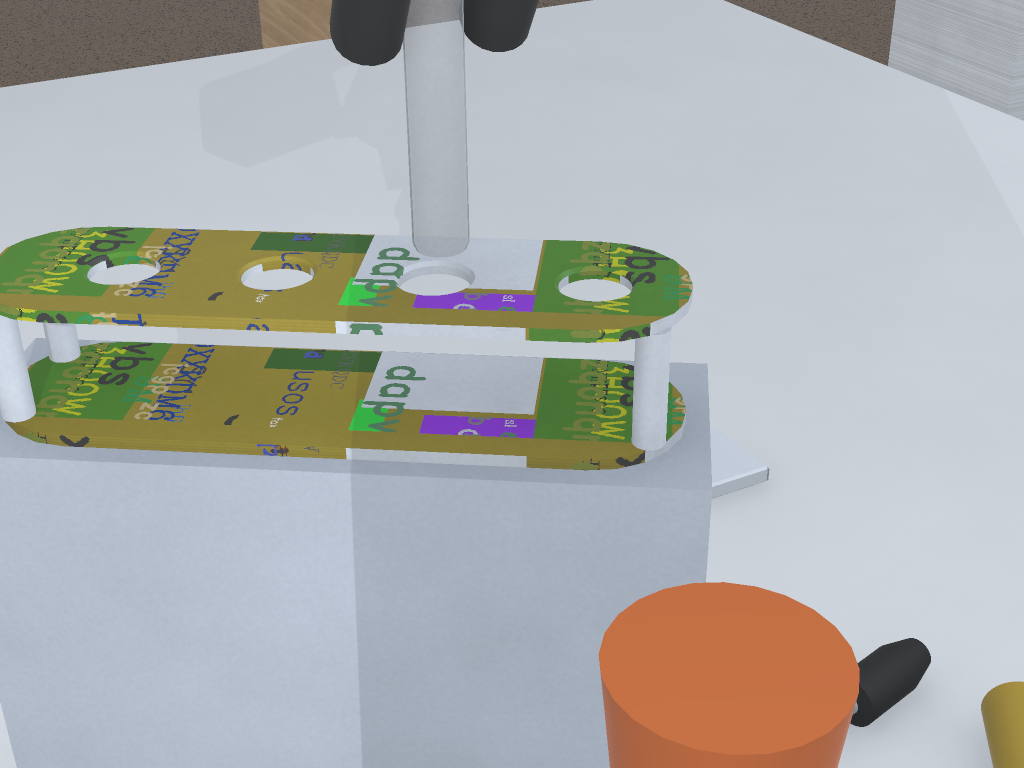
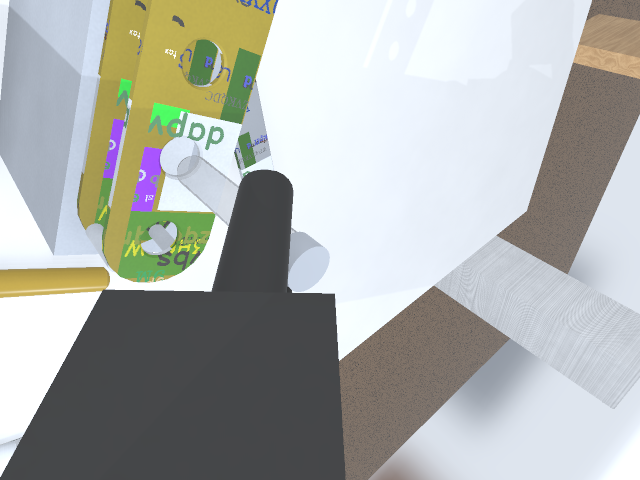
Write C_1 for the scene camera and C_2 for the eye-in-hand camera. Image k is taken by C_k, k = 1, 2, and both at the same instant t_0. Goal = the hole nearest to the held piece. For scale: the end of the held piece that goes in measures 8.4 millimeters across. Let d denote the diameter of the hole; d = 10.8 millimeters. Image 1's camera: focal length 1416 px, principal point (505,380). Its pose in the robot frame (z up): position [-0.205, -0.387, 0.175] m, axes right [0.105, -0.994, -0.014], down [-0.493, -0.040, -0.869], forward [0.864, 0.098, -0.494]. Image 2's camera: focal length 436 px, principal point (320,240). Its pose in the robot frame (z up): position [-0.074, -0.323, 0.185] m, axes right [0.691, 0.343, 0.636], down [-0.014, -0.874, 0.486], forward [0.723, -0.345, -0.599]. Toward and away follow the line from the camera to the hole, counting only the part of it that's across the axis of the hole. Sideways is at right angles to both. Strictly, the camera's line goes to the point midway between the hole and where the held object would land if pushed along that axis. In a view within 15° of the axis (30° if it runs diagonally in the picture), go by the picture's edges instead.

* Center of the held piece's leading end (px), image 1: (441,246)
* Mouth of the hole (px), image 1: (434,277)
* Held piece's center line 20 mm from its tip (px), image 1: (436,114)
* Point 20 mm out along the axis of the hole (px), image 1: (429,148)
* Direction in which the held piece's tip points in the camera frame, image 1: [0.01, 0.87, 0.49]
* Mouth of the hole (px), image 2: (181,158)
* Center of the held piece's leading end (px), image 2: (191,169)
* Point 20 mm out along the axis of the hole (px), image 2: (220,191)
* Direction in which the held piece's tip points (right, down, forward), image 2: [-0.64, -0.49, 0.59]
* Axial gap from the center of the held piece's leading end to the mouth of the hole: 5 mm
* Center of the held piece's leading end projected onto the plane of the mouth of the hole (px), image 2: (182,162)
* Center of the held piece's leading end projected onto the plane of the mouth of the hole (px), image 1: (442,276)
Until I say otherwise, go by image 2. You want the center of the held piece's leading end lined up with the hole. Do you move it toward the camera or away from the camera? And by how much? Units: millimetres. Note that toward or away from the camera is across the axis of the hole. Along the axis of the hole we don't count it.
1 mm toward
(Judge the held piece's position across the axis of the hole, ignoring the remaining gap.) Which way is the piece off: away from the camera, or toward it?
away
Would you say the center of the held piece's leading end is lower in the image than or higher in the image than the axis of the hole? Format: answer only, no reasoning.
Lower
